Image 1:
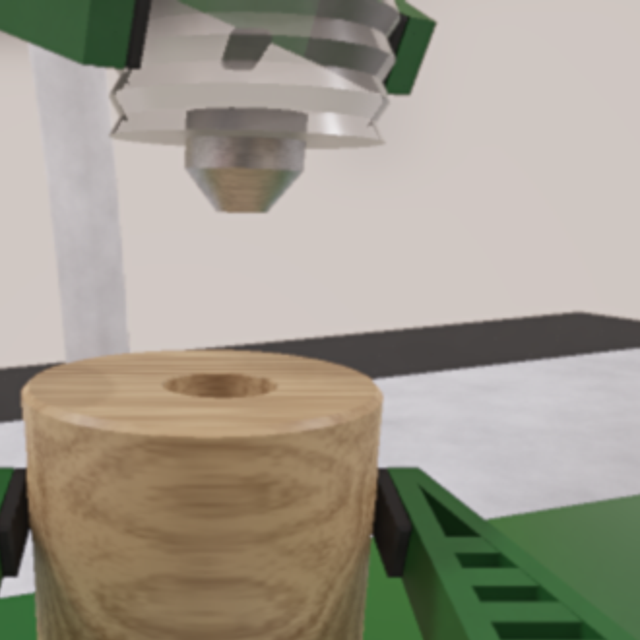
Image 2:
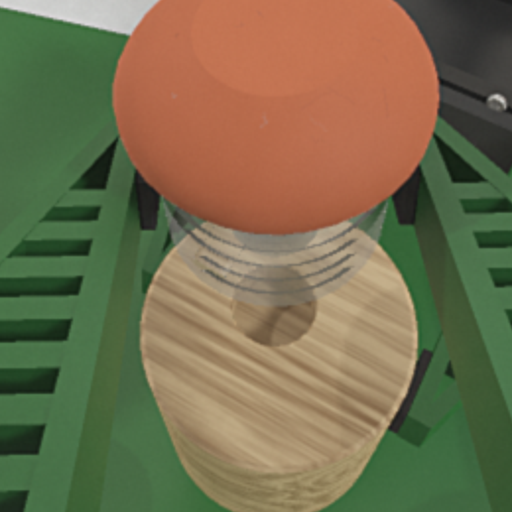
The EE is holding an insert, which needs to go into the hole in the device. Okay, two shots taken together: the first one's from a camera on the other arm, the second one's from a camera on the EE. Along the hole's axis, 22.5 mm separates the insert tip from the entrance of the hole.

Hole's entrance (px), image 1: (219, 384)
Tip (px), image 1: (241, 212)
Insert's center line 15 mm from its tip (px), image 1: (248, 79)
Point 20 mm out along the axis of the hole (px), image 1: (222, 233)
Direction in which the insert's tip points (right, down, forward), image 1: [-0.03, 0.94, 0.33]
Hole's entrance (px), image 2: (274, 303)
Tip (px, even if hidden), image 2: (275, 229)
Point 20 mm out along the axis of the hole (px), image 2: (276, 258)
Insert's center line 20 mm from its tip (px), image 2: (275, 162)
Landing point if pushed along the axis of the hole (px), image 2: (272, 283)
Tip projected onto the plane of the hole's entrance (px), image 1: (236, 389)
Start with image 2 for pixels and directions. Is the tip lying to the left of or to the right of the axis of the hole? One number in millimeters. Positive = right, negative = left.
-0.4
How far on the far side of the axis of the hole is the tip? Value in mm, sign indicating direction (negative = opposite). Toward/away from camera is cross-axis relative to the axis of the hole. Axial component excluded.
4.0
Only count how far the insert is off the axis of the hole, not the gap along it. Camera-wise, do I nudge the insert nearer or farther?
nearer
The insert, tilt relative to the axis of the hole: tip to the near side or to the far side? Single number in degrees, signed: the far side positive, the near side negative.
-1
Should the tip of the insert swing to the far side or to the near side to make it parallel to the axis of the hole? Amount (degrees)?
1° to the far side
